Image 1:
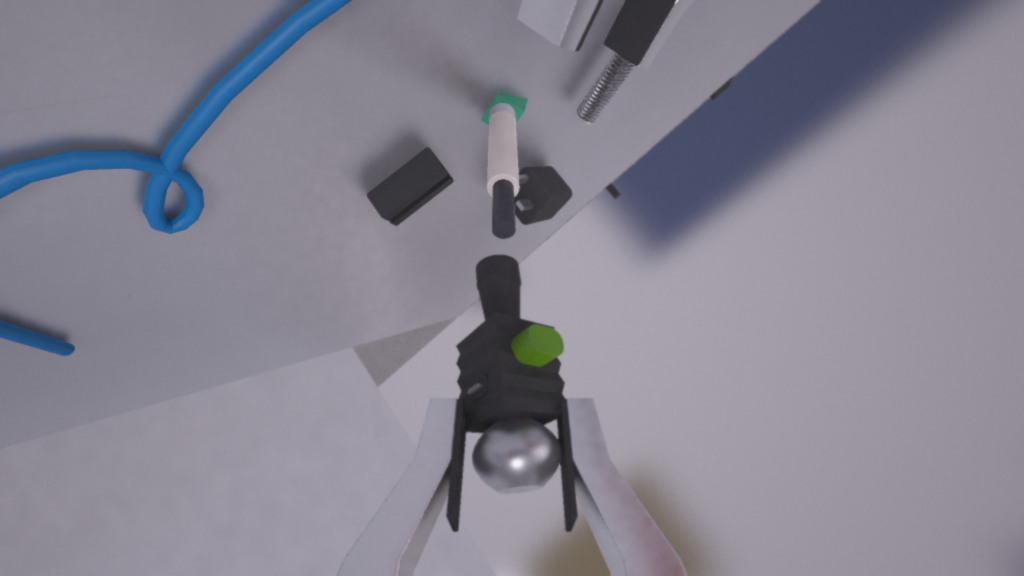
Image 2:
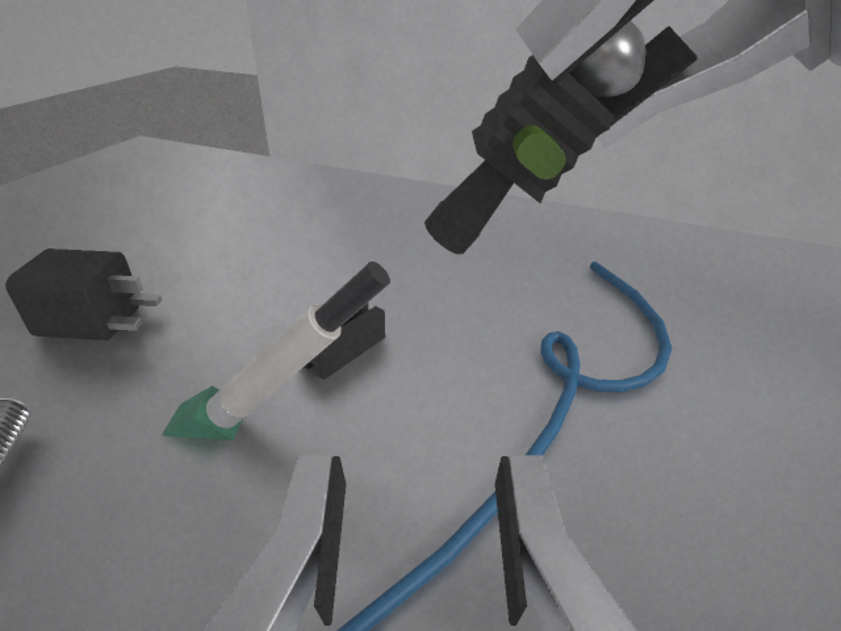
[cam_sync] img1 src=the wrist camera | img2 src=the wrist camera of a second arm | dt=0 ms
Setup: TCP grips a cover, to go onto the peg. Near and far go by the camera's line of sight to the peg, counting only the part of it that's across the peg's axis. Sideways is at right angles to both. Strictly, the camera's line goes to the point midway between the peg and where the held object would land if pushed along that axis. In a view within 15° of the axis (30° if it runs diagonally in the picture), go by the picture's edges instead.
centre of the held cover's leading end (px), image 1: (497, 267)
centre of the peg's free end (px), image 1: (503, 229)
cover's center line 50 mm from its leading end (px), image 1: (511, 399)
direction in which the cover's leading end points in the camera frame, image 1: [-0.10, -0.83, 0.55]
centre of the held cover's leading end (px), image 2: (444, 237)
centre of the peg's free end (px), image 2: (379, 273)
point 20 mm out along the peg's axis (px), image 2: (420, 236)
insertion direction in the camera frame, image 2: [-0.70, 0.55, 0.45]
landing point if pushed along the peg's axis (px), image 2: (388, 285)
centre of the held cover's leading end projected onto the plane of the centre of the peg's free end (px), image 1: (497, 221)
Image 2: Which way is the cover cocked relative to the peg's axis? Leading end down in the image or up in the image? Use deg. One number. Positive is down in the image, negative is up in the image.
9
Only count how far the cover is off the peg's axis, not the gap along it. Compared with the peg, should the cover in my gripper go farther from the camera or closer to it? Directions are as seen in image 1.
It should go farther from the camera.
